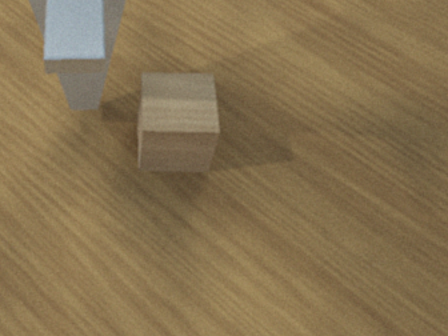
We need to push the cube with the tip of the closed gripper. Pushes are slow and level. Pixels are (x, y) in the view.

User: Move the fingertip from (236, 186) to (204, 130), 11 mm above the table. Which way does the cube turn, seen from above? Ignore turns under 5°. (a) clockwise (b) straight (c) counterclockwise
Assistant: c
